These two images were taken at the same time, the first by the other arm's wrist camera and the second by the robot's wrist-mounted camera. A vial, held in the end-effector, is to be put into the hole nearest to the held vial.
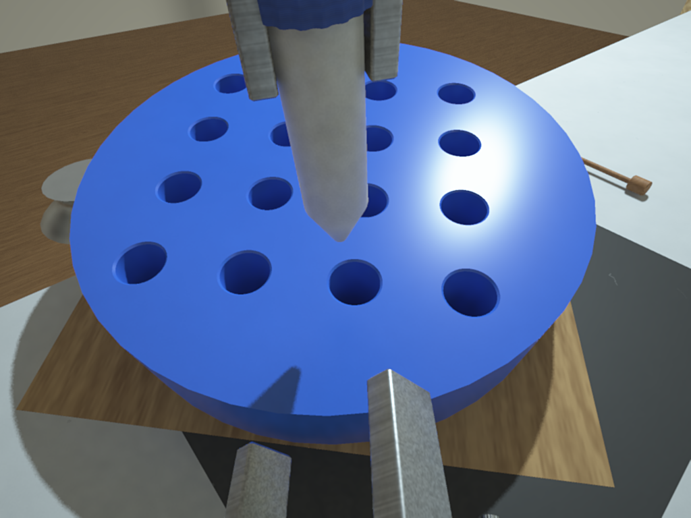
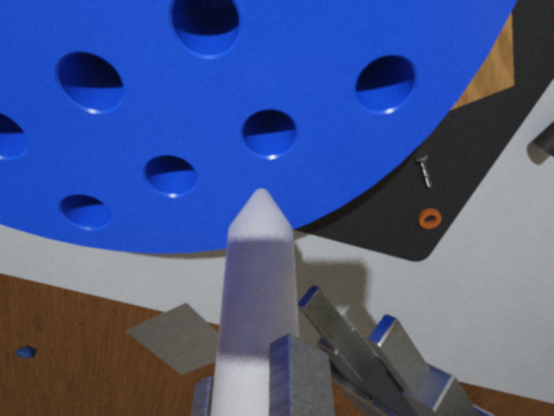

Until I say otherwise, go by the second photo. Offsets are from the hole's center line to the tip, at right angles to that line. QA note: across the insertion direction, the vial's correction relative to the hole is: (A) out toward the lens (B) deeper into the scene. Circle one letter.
A
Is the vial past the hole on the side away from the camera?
Yes
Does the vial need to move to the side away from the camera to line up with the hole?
No
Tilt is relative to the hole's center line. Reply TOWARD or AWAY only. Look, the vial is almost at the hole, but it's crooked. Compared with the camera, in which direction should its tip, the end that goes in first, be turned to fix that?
AWAY
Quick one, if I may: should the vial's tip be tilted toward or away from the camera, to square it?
Away
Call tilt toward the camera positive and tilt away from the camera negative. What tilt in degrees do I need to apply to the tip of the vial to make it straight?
-2°
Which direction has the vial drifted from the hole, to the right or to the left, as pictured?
It has drifted to the left.
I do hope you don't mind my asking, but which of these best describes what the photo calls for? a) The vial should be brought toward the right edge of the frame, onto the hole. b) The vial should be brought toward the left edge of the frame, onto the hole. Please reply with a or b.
a
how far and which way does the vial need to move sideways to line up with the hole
4.3 mm right
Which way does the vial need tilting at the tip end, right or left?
Left
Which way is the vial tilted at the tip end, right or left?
Right
